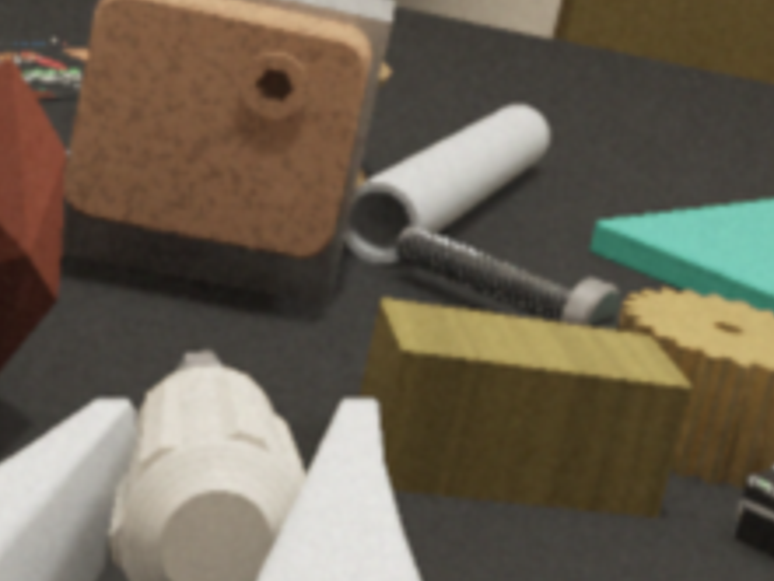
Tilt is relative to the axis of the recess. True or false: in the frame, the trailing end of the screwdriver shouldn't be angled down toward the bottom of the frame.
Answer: False

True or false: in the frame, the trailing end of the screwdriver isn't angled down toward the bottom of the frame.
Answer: True

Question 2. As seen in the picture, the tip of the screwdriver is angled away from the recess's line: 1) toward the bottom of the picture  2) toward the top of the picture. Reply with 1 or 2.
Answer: 1

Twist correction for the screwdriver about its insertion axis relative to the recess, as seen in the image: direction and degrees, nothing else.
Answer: clockwise 12°

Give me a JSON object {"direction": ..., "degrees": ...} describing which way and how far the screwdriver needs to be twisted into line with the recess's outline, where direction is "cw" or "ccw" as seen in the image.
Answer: {"direction": "cw", "degrees": 12}

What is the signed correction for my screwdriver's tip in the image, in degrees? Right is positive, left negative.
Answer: 8°

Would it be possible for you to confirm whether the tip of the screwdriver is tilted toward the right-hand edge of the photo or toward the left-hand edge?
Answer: It is tilted toward the left-hand edge.

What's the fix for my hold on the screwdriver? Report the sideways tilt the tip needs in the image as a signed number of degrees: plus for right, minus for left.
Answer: 8°

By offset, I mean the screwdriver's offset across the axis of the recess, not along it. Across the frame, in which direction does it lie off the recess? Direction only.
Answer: left

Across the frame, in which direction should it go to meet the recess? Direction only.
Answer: right

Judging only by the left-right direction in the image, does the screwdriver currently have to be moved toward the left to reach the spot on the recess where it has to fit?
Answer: No

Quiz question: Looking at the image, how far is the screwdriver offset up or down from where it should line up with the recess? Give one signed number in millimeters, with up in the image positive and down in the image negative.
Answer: -22.7 mm

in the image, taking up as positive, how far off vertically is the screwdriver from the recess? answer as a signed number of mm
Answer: -22.7 mm
